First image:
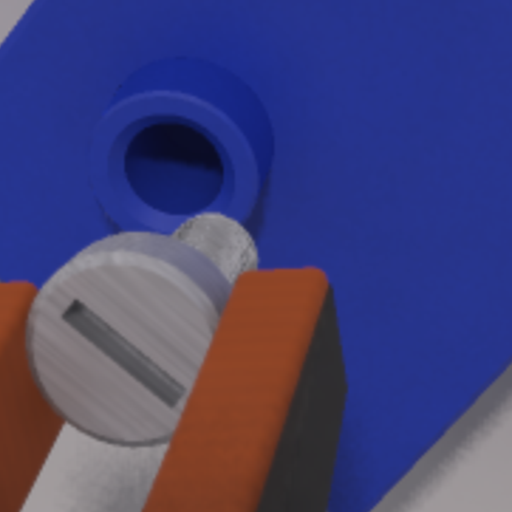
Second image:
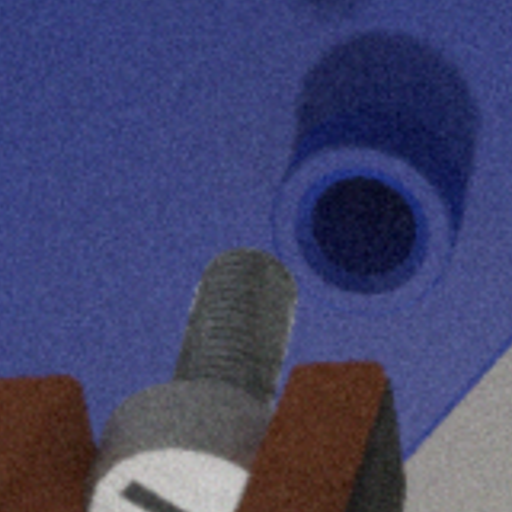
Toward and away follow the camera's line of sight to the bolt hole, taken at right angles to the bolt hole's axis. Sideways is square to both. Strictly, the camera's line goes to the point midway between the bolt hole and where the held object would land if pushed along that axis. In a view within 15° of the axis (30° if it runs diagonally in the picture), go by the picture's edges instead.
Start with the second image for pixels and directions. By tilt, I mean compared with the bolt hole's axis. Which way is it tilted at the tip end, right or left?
left
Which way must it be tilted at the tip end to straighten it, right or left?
right
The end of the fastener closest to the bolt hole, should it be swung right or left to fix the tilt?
It should be swung right.
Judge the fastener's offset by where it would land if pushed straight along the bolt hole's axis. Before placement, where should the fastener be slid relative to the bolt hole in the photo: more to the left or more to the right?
It should be slid more to the right.
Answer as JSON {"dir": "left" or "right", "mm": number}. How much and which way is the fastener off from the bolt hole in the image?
{"dir": "left", "mm": 6.6}
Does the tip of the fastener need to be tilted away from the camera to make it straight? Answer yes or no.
yes
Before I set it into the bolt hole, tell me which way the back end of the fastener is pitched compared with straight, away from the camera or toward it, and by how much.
Away from the camera by 9°
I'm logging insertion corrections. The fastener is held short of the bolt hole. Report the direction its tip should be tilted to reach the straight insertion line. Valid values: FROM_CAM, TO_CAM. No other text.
FROM_CAM
